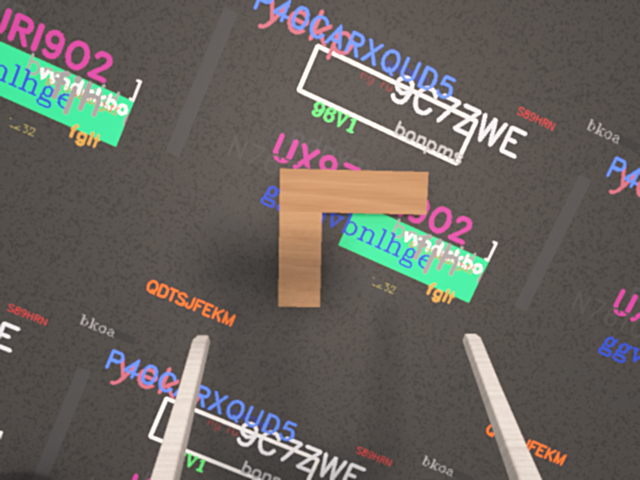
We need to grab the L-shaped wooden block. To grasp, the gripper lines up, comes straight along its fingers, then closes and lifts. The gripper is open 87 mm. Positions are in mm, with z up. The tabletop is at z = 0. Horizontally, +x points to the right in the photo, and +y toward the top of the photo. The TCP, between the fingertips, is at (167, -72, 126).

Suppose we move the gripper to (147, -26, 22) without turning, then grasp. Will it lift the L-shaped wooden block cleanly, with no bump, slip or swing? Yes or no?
No
